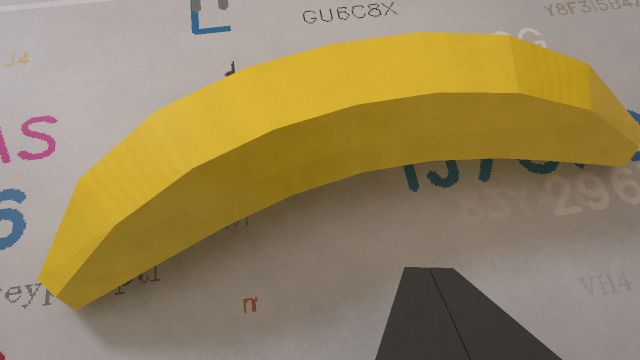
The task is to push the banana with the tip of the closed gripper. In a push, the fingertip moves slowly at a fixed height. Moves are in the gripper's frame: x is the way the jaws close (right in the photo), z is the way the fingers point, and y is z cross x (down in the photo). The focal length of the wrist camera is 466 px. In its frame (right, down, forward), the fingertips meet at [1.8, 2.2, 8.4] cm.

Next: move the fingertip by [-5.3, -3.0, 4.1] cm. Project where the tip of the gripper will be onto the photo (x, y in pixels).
[171, 71]

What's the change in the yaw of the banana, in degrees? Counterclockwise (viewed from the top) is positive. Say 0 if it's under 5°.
-37

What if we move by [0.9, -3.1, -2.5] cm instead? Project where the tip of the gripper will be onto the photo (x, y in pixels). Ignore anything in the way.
[594, 242]

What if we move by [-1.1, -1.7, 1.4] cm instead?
[362, 181]
